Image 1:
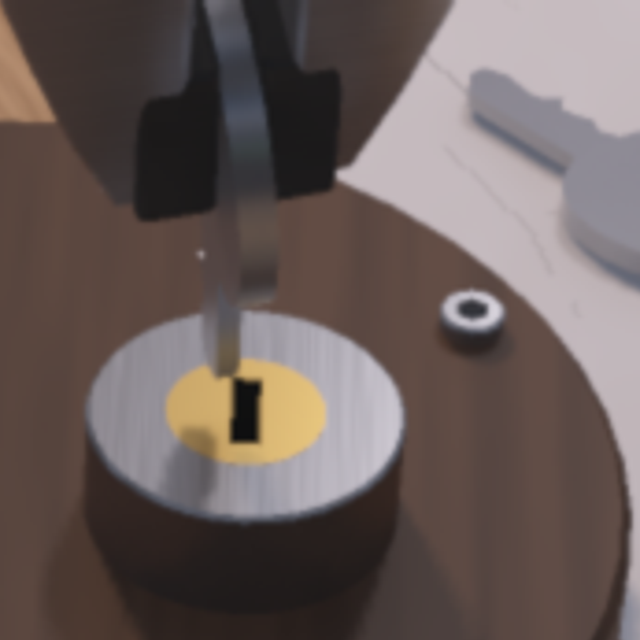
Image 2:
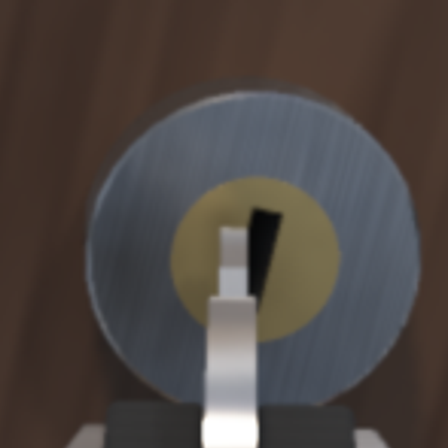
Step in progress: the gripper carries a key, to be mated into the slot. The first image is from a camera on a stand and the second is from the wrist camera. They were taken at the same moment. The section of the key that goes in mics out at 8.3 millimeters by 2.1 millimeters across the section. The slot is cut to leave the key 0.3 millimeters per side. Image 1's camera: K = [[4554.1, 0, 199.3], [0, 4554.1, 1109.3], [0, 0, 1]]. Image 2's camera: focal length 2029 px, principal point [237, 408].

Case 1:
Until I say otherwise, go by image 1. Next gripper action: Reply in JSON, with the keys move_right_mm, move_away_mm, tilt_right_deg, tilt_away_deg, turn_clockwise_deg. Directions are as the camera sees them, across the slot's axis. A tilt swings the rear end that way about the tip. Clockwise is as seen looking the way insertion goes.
{"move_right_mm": 2.8, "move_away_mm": -2.0, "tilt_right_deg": 0, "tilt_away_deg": 20, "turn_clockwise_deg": 14}
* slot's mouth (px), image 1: [245, 411]
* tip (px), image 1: [217, 354]
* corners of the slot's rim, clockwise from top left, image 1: [231, 378], [262, 379], [260, 445], [229, 443]
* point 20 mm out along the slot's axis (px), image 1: [255, 231]
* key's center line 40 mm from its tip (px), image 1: [225, 99]
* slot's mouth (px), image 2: [255, 260]
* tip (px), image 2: [234, 241]
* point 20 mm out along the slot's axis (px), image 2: [280, 314]
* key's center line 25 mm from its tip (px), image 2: [230, 416]
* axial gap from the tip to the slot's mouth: 4.7 mm
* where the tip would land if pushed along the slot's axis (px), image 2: [229, 230]
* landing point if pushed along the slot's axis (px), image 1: [215, 395]
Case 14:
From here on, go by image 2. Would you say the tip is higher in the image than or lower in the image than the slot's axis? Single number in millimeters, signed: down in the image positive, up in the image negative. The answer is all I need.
-2.7
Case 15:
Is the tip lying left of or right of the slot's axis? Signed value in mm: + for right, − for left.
-2.2
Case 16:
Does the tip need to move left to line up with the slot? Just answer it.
no
